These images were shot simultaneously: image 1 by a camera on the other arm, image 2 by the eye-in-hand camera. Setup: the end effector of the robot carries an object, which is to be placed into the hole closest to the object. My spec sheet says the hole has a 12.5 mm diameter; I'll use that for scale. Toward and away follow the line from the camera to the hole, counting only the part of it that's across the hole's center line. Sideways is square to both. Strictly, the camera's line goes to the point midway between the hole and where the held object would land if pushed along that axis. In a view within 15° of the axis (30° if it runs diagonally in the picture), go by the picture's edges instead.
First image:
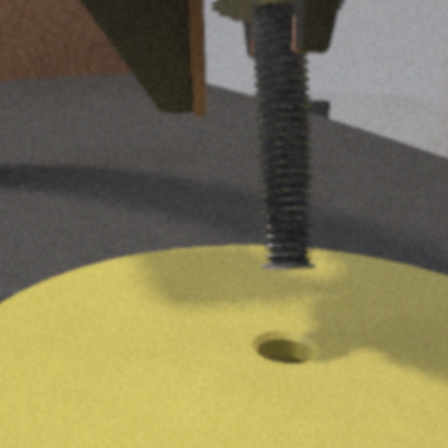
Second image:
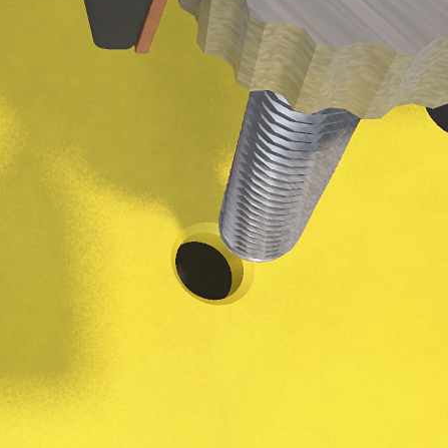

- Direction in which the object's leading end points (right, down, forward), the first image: [0.03, 0.99, 0.15]
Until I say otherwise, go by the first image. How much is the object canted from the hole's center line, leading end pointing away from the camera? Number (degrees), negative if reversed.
-19
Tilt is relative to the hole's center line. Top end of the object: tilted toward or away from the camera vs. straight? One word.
away
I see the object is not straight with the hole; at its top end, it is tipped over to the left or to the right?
It is tipped to the left.
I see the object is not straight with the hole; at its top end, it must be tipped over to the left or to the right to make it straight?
It must be tipped to the right.
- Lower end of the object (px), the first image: (288, 269)
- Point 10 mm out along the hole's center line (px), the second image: (240, 241)
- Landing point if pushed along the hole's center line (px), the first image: (280, 344)
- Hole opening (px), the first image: (286, 346)
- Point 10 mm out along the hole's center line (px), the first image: (290, 305)
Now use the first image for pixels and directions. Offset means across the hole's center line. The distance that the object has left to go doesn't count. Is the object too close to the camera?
No.
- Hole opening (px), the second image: (213, 263)
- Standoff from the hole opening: 17.8 mm
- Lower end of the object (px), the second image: (258, 226)
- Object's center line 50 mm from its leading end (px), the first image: (279, 35)
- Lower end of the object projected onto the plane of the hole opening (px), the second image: (206, 267)
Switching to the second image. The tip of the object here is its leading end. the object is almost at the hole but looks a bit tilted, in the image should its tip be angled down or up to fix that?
its tip should be angled up.
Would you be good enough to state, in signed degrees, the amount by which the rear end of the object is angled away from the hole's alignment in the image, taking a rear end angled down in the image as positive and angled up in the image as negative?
-12°
